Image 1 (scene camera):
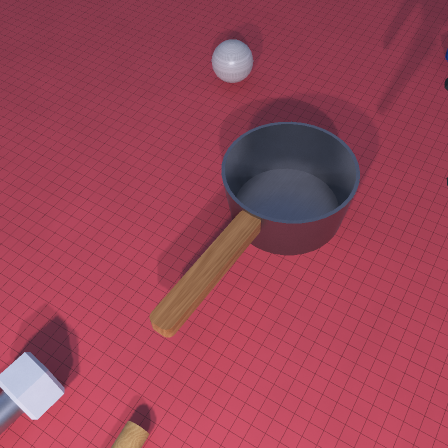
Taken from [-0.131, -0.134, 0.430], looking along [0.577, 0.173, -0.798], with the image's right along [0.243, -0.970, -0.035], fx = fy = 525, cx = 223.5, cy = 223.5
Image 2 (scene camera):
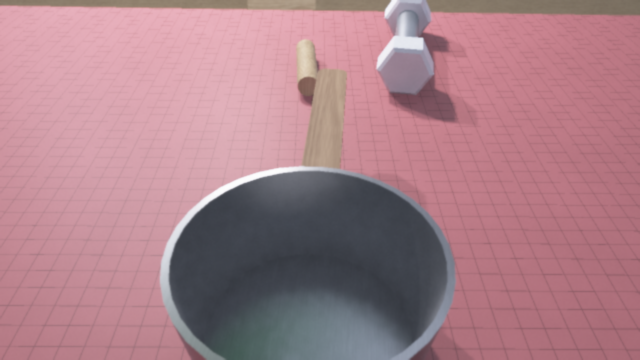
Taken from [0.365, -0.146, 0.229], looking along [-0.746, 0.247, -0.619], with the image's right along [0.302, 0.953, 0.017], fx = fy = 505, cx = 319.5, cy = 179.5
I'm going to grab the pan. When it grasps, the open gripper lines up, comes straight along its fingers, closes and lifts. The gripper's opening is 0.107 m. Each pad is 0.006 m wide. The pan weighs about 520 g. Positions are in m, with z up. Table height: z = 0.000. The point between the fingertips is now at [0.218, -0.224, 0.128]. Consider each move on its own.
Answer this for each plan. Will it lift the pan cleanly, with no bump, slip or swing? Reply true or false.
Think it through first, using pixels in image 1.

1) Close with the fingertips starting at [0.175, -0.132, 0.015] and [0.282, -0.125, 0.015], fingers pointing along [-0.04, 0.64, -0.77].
Open fingertips: [313, 235] and [320, 156]
Their height above the table: 0.015 m
Way in: a finger hits the pan at [335, 221].
Answer: false

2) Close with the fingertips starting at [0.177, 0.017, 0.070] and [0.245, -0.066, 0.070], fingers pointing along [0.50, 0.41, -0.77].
Open fingertips: [160, 170] and [261, 133]
Their height above the table: 0.070 m
Way in: clear.
Between the pads: nothing. They close 0.008 m short of it.
Answer: false
